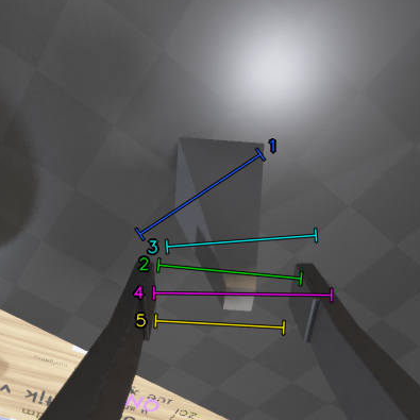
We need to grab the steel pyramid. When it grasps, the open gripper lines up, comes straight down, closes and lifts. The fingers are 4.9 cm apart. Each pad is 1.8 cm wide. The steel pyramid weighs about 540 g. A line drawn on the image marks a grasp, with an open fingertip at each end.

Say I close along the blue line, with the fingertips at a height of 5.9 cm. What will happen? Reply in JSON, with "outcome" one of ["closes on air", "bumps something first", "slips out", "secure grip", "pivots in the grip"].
{"outcome": "slips out"}
